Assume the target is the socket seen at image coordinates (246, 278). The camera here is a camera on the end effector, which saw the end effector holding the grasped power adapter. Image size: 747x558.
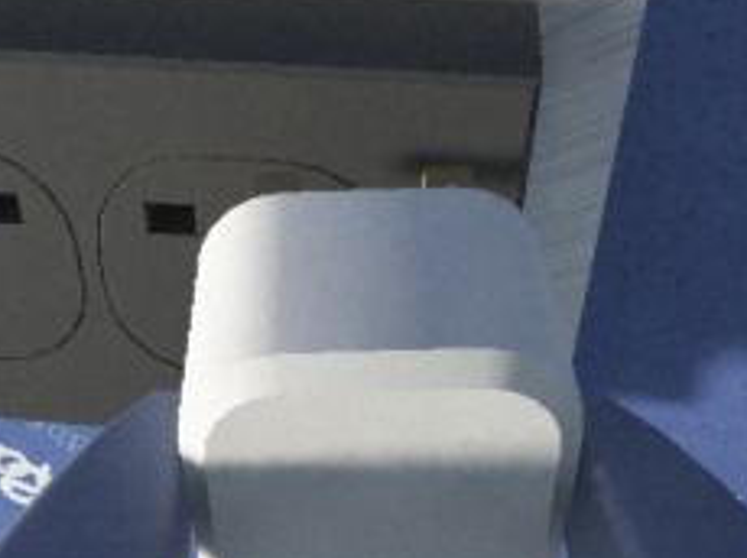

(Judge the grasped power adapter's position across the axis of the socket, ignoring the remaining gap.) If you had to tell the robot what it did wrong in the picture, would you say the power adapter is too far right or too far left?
I'd say it's too far right.

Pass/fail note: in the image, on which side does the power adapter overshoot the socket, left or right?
Right

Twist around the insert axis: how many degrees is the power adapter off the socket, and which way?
2°, counterclockwise

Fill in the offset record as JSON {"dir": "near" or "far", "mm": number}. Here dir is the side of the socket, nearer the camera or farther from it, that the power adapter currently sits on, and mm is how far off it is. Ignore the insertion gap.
{"dir": "near", "mm": 15.0}

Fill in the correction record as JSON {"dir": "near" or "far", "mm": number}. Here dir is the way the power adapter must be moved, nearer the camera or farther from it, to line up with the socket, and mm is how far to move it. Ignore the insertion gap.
{"dir": "far", "mm": 15.0}

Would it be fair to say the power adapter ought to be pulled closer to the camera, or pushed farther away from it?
pushed

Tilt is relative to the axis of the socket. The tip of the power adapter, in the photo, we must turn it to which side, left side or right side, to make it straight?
right

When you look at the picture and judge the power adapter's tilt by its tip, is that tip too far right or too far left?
The tip is too far left.

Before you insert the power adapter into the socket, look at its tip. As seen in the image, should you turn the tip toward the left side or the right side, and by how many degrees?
The right side, 7 degrees
